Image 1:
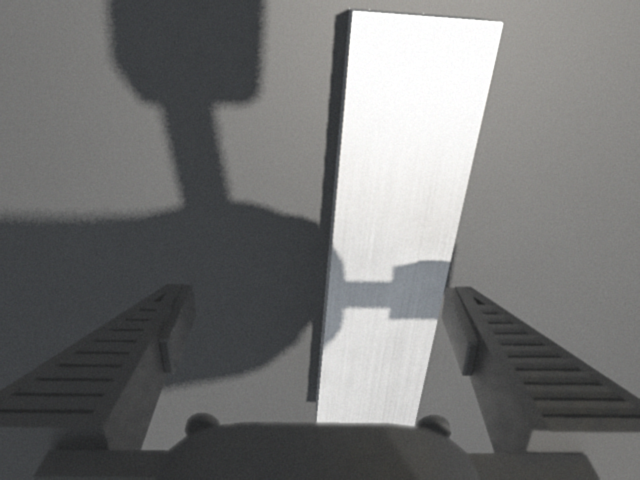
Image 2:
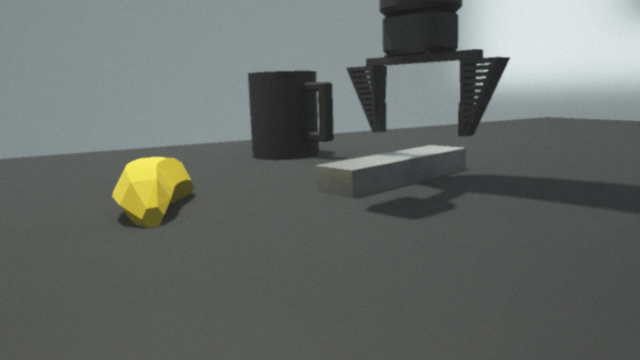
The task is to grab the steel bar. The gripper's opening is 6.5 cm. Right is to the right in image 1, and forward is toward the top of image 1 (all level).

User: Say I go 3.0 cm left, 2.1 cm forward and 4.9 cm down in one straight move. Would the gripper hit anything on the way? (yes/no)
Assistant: yes
